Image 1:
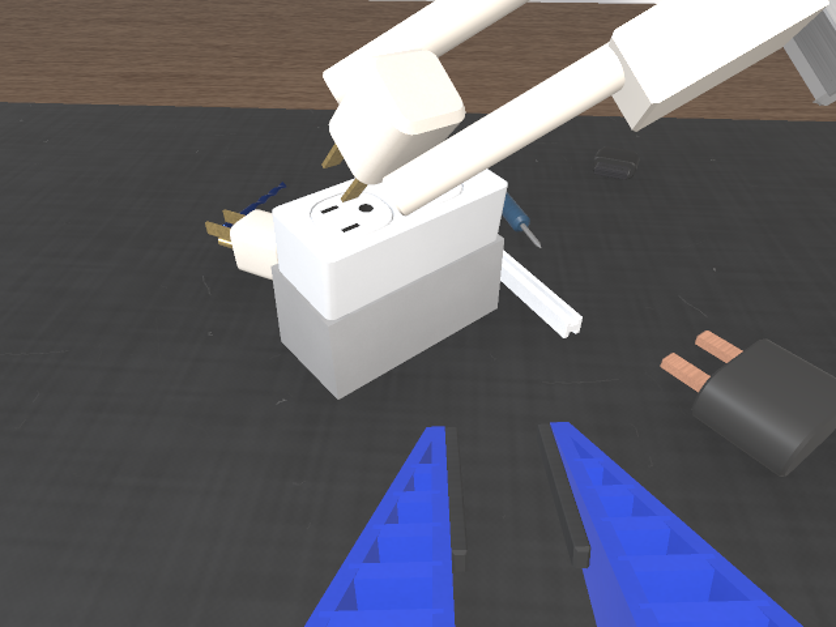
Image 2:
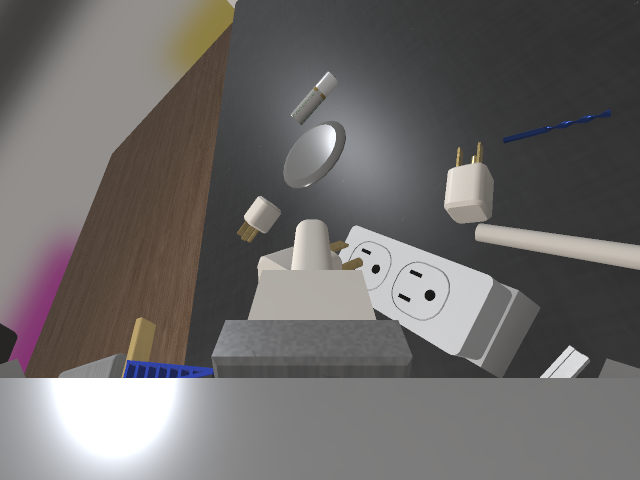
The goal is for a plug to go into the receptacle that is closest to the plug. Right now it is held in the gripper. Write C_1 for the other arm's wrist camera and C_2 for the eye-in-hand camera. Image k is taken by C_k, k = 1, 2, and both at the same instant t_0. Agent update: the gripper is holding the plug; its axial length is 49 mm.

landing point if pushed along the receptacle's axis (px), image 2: (367, 265)
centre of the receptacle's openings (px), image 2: (367, 265)
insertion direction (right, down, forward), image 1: [-0.07, 0.71, 0.70]
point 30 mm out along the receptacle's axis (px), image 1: (351, 134)
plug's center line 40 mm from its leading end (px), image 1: (405, 104)
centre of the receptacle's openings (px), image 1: (352, 213)
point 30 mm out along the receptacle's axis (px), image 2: (331, 248)
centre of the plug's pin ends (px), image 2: (351, 257)
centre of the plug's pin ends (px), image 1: (352, 177)
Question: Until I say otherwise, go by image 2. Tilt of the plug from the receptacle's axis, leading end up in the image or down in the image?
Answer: up
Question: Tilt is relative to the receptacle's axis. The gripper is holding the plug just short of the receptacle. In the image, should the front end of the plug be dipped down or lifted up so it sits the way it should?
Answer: down
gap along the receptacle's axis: 14.4 mm
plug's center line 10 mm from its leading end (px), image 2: (337, 263)
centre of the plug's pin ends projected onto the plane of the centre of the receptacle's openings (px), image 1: (352, 213)
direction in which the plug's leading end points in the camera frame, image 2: [0.76, -0.26, 0.60]
